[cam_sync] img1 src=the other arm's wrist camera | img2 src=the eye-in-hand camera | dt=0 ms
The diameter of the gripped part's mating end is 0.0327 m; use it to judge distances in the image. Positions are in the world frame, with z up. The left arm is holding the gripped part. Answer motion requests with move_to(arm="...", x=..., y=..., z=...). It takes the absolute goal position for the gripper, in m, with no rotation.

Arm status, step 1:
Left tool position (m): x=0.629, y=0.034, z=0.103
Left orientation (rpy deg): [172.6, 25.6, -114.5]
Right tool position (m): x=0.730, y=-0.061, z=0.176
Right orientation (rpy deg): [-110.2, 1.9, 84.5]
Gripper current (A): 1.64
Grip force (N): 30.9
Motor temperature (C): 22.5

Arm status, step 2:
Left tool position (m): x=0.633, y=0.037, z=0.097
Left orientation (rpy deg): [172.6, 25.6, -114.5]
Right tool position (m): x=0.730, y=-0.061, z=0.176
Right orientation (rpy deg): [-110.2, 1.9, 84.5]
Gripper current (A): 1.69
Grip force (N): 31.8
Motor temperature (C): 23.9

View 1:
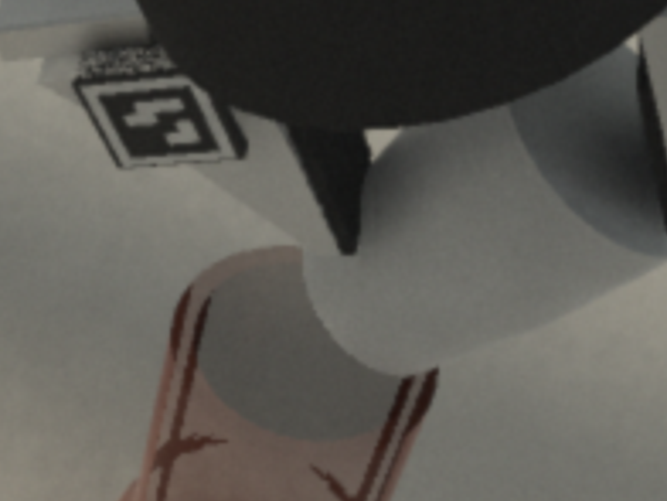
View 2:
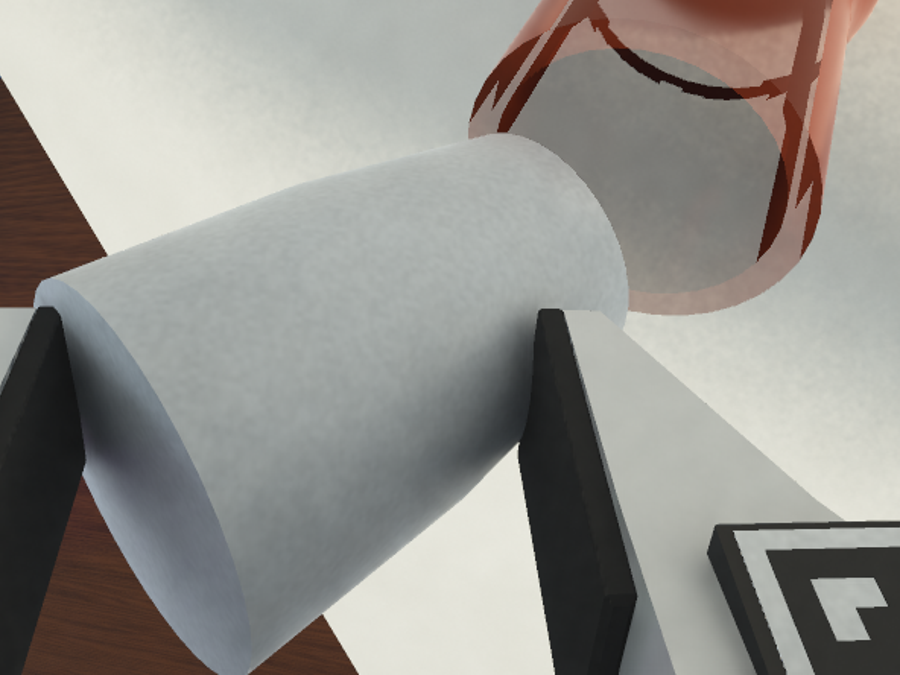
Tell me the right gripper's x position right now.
0.730 m
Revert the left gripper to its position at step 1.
move_to(arm="left", x=0.629, y=0.034, z=0.103)
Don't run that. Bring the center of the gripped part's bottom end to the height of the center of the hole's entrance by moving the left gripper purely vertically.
move_to(arm="left", x=0.633, y=0.037, z=0.085)
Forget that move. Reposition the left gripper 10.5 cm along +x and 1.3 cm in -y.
move_to(arm="left", x=0.738, y=0.024, z=0.097)
